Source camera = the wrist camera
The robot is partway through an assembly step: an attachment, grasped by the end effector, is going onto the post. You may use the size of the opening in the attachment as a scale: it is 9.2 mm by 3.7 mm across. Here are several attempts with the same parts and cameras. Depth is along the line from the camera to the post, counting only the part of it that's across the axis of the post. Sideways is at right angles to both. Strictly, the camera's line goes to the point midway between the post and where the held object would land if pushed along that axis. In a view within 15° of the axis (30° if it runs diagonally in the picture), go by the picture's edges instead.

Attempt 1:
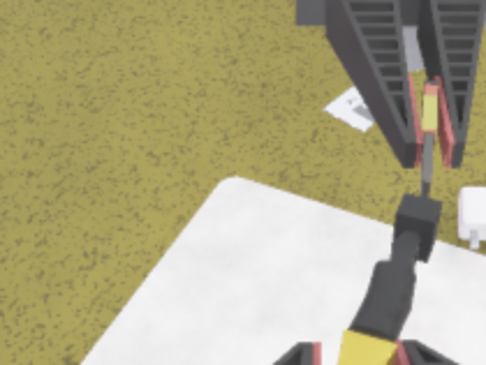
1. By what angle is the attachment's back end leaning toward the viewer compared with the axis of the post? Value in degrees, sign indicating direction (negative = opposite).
3
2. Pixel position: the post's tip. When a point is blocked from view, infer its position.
[425, 190]
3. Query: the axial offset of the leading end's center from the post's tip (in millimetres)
13.2

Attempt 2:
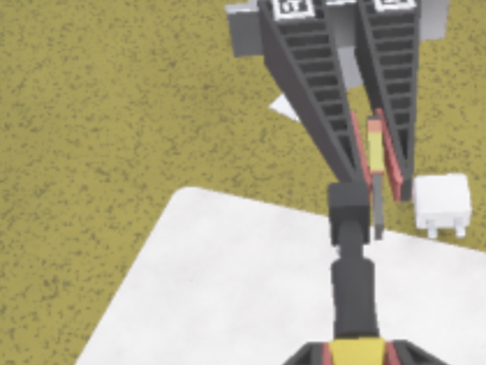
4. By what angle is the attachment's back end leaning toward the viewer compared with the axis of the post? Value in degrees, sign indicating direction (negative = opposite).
2
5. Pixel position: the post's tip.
[379, 234]
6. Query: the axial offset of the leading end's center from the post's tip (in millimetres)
3.1

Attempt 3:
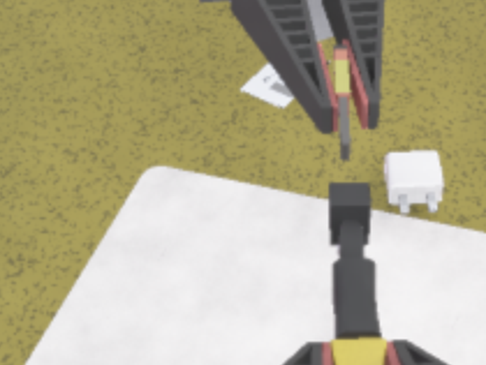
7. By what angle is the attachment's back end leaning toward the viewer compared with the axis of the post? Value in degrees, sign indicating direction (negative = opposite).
0
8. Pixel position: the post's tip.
[345, 152]
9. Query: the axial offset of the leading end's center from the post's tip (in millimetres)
23.5

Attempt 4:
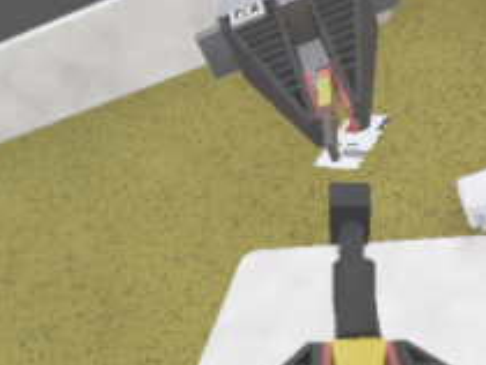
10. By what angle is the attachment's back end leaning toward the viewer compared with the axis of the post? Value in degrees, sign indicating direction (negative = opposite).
-8
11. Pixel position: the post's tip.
[332, 153]
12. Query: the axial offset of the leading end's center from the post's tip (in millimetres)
29.6

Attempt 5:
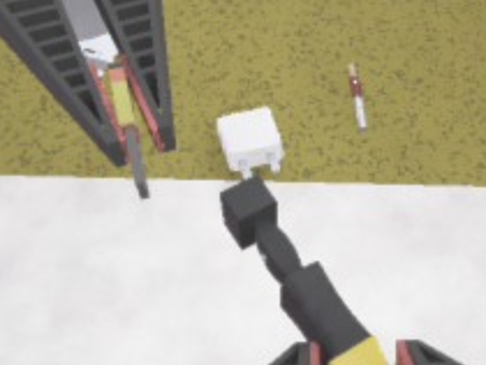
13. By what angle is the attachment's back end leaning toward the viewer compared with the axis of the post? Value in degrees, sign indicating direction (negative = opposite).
-7
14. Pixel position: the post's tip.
[142, 191]
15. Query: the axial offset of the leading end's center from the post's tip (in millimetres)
23.5

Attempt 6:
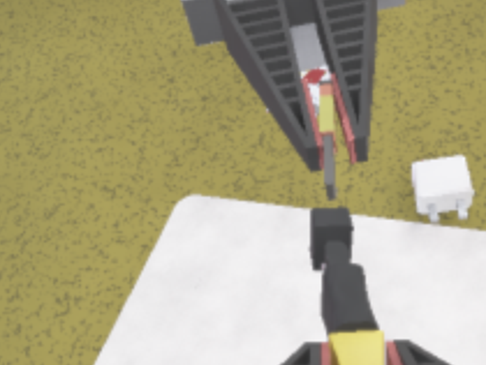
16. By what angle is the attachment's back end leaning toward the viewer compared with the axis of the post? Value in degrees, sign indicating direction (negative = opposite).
12
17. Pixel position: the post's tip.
[330, 192]
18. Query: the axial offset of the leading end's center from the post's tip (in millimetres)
12.6

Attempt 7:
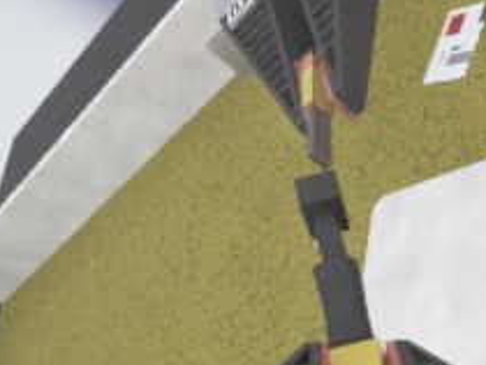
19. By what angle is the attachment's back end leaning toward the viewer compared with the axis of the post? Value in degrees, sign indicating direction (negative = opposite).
-6
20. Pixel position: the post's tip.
[319, 162]
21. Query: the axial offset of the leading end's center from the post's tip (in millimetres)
13.2

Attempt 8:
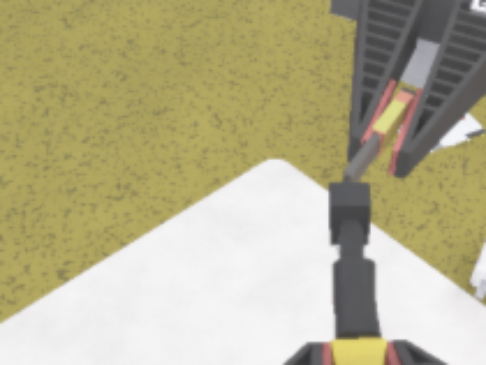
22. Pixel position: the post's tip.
[345, 183]
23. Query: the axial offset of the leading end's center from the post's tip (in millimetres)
7.3
